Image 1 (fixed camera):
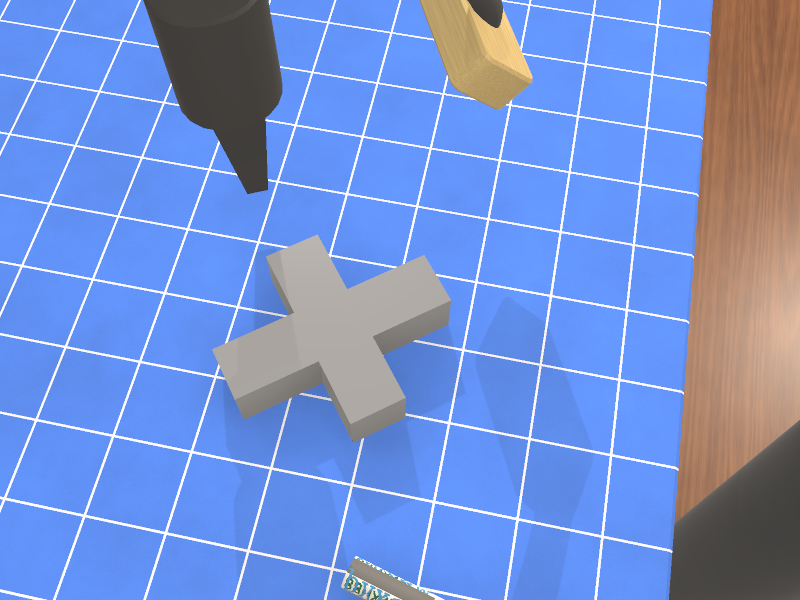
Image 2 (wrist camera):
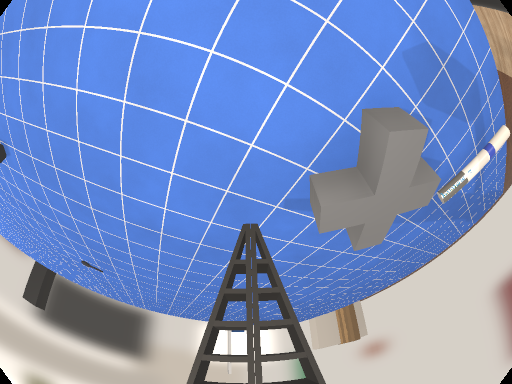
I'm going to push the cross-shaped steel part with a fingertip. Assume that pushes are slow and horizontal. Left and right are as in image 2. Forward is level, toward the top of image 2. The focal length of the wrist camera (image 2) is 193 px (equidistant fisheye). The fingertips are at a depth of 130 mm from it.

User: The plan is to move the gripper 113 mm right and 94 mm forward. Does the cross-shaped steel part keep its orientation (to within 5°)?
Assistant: No
